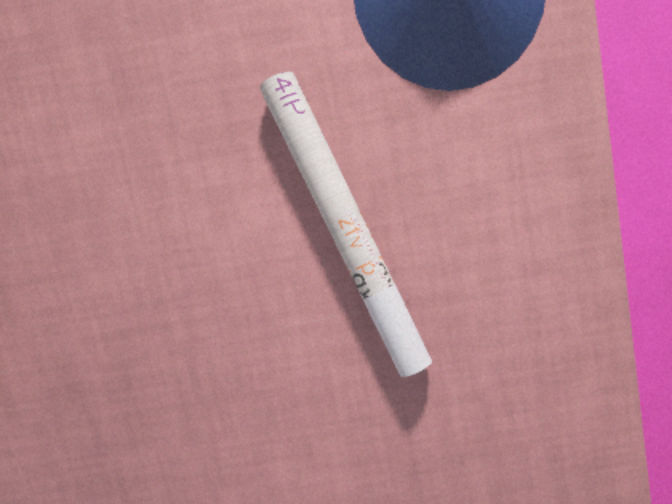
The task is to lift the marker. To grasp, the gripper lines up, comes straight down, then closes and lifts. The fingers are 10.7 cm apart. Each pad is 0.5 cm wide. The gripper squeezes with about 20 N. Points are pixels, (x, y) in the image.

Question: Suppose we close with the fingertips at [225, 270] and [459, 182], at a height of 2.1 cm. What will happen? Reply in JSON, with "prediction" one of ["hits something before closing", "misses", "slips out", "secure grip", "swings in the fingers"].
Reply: {"prediction": "misses"}
